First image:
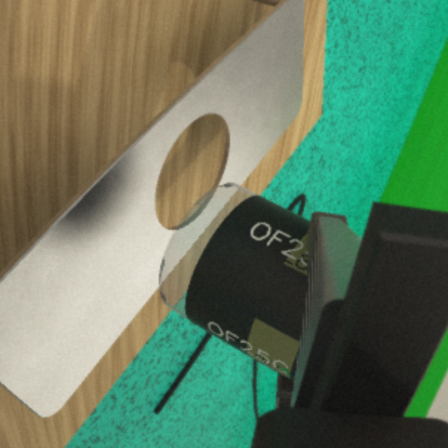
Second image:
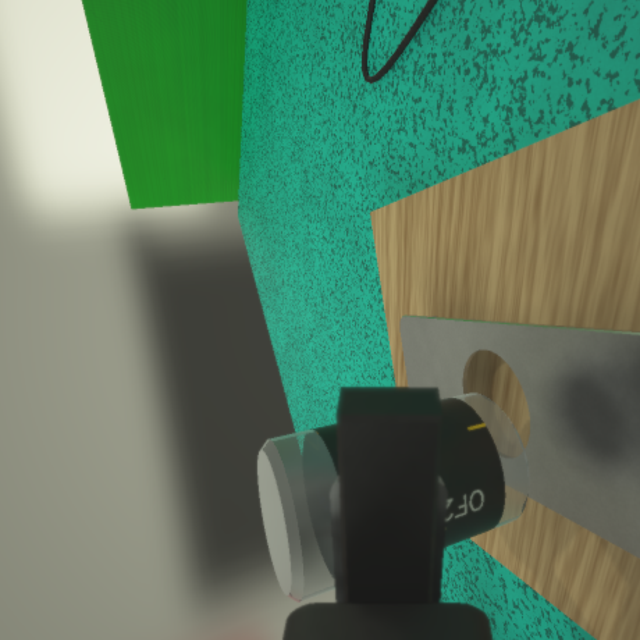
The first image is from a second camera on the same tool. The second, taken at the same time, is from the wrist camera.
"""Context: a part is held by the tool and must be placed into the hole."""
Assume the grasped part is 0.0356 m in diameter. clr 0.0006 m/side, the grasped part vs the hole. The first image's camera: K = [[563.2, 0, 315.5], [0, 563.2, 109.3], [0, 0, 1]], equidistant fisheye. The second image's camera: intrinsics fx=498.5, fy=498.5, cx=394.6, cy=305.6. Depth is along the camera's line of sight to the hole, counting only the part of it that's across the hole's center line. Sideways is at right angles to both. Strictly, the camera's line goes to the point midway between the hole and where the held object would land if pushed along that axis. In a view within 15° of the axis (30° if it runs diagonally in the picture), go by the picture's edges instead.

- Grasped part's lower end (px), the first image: (198, 242)
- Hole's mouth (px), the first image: (194, 172)
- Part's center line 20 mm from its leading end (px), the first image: (265, 280)
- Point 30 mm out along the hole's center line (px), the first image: (284, 213)
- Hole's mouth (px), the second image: (493, 403)
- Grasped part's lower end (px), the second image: (491, 454)
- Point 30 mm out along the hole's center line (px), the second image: (414, 427)
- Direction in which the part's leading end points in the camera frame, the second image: [0.90, -0.11, 0.43]
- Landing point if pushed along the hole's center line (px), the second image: (541, 436)
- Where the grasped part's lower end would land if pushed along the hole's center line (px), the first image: (143, 213)
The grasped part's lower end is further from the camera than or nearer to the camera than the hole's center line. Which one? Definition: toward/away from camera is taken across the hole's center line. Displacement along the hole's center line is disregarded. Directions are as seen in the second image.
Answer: Nearer
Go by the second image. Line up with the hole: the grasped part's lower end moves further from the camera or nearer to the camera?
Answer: Further
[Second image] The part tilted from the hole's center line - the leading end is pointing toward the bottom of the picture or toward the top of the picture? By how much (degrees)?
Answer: 2° down
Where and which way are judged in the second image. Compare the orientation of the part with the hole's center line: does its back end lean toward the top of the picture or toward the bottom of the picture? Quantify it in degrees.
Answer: 2° up
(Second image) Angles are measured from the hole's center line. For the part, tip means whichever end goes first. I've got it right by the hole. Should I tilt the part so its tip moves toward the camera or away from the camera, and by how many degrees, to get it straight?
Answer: Tip toward the camera, 2°
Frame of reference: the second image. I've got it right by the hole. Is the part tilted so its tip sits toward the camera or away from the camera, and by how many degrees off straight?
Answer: Tip away from the camera, 2°
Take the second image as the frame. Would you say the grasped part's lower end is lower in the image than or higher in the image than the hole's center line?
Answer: Lower
